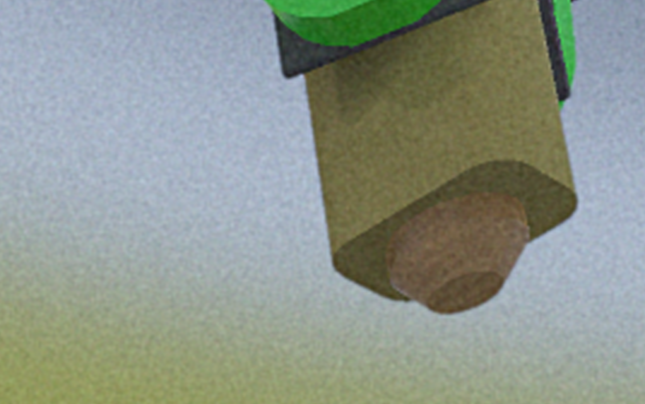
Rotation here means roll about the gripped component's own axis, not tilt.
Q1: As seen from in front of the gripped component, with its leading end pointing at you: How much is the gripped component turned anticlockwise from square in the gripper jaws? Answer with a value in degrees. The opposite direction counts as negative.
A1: 15
